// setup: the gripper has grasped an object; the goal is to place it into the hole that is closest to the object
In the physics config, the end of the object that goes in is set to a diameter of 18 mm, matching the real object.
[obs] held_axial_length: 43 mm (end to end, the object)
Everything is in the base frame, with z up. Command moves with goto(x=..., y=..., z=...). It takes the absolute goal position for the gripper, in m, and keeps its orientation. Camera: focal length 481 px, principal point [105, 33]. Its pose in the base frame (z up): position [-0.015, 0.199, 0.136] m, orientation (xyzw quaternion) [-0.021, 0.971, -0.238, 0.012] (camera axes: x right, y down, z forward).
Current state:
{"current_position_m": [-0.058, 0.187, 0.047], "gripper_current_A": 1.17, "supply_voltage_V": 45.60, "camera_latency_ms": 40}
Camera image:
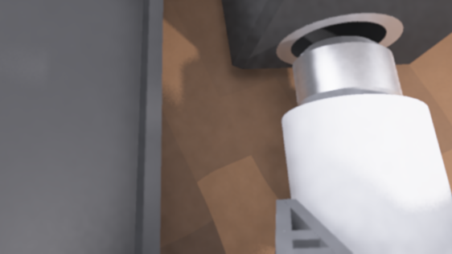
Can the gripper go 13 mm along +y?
goto(x=-0.058, y=0.200, z=0.047)
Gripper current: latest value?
1.17 A
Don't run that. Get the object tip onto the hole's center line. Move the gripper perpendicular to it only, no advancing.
goto(x=-0.059, y=0.187, z=0.046)
